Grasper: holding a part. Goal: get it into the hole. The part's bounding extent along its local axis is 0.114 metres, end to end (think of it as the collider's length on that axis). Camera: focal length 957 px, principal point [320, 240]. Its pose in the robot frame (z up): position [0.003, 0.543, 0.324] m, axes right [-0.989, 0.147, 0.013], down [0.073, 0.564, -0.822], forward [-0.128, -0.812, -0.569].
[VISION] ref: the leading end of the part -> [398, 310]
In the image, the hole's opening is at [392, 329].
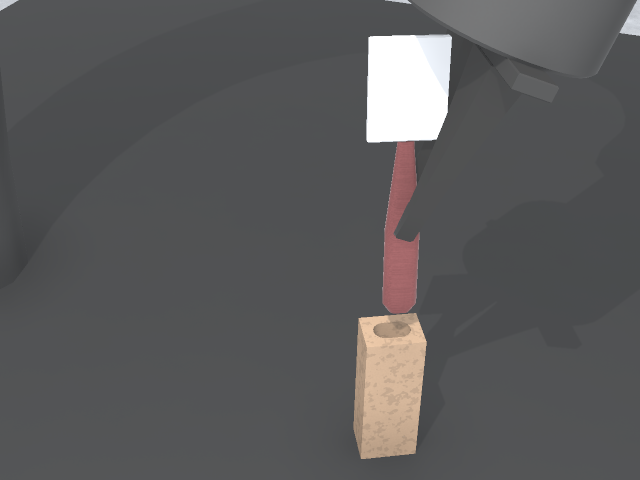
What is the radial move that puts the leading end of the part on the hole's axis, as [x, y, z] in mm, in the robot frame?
[2.2, 0.0, 0.0]
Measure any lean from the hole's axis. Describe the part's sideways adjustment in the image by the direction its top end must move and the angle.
Right, 2°
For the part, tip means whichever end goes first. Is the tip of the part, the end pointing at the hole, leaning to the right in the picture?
Yes
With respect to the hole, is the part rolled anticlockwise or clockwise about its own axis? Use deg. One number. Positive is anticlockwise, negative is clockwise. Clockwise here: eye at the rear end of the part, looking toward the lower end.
-2
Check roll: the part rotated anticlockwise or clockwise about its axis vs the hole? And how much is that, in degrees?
Clockwise, 2°
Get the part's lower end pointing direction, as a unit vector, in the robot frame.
[0.01, 0.15, -0.99]
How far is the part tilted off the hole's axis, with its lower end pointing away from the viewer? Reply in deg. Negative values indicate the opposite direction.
-9
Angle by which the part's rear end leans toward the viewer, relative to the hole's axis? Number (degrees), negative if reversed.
-9
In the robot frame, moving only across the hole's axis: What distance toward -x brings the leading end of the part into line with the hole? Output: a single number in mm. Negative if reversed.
-2.2
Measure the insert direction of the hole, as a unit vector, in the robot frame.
[0.00, 0.00, -1.00]
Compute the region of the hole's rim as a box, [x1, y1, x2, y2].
[373, 321, 410, 338]
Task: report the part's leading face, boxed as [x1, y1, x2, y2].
[388, 307, 408, 313]
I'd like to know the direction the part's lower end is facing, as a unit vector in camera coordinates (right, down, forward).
[0.00, 0.90, 0.44]
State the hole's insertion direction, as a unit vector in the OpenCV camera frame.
[-0.01, 0.82, 0.57]
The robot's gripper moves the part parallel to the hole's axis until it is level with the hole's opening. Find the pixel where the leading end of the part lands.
[397, 329]
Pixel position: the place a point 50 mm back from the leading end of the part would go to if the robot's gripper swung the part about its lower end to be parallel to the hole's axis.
[406, 208]
